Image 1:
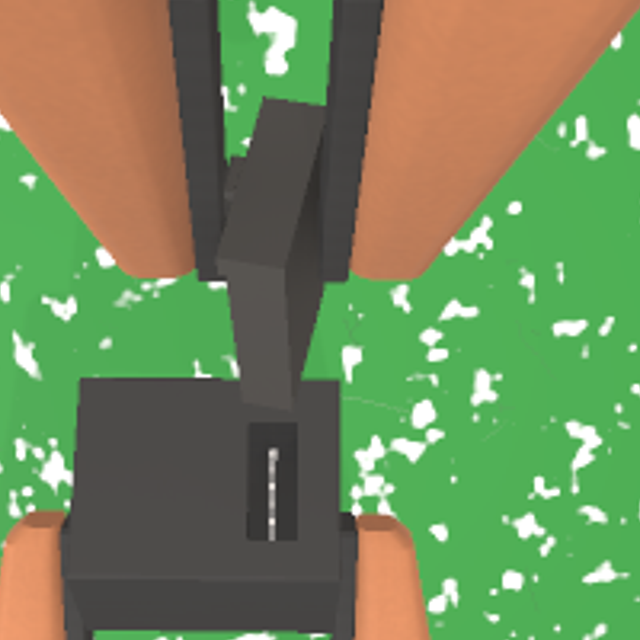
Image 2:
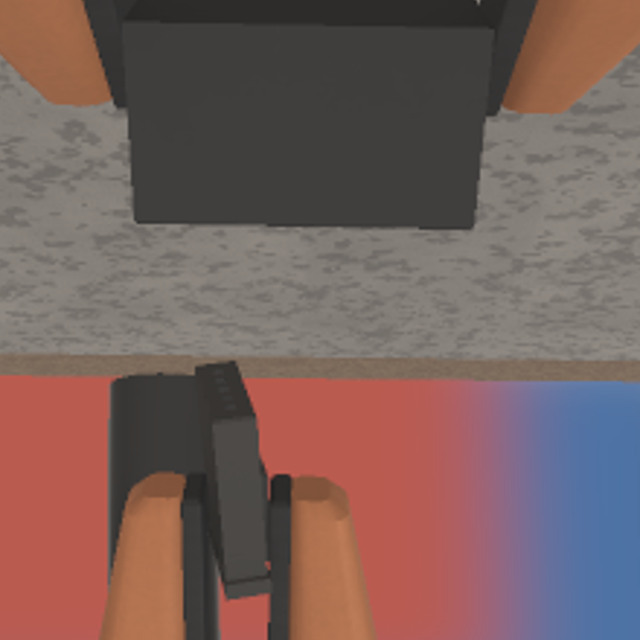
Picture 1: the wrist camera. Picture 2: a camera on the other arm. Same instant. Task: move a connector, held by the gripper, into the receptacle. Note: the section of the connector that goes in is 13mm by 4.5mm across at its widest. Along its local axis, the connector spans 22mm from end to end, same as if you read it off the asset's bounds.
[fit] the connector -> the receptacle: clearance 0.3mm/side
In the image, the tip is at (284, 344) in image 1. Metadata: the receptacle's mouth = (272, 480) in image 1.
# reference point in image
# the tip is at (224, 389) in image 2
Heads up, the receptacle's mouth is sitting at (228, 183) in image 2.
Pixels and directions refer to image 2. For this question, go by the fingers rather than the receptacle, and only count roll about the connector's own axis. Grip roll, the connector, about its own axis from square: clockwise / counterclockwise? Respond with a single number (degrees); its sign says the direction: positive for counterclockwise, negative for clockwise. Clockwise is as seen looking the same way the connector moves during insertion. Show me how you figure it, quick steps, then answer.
Across its tip, its midline runs from (202, 392) to (246, 386)
Square in the fingers, that would run from (202, 389) to (246, 388)
So it's rolled about 13° clockwise
Final answer: -13
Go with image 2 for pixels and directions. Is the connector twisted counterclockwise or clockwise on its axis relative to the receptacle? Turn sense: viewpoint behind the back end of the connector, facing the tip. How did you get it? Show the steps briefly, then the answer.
Across its tip, its midline runs from (202, 392) to (246, 386)
Matched to the receptacle, that would run from (202, 389) to (246, 388)
So it's rolled about 13° clockwise
Final answer: Clockwise
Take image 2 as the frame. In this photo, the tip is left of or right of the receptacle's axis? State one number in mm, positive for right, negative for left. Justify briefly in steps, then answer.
Tip at (224, 389), receptacle at (228, 183)
Gap along the axis ≈ 22.4 mm
Pushed straight in, it lands at (220, 176)
Its miss has a component of 8.2 px left
Scale that way ≈ 10.89 px/mm
Offset = 8.2 / 10.89 = 0.8 mm
Final answer: -0.8
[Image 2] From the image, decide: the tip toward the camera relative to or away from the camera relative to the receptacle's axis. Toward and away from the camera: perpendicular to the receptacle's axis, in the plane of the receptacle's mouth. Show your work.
Image 2: tip at (224, 389), receptacle at (228, 183)
Image 1: tip at (284, 344), receptacle at (272, 480)
Let g be the gap along the axis, d the offset away from image 2's camera, and s the offset to the right in image 2
s ≈ -0.8 mm
In image 2 it looks 20.6 mm out along the axis: 0.95 g - 0.31 d = 20.6
In image 1 it looks 11.9 mm out along the axis: 0.45 g + 0.89 d + 0.06 s = 11.9
Solving: g = 22.4 mm, d = 2.1 mm
Final answer: Away
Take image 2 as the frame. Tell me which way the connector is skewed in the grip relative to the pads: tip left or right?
Left
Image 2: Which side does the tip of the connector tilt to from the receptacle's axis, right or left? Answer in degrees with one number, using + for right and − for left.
-3
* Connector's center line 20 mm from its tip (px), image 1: (274, 194)
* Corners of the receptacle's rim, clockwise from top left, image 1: (248, 421), (297, 422), (297, 540), (246, 539)
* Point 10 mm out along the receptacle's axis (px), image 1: (273, 433)
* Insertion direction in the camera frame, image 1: [0.01, 0.33, 0.94]
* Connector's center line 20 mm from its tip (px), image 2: (237, 546)
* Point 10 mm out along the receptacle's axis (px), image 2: (230, 285)
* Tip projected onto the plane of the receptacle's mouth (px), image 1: (281, 462)
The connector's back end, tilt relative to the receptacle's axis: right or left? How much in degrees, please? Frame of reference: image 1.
Left, 3°
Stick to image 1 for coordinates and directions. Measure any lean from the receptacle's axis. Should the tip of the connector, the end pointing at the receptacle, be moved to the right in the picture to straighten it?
No
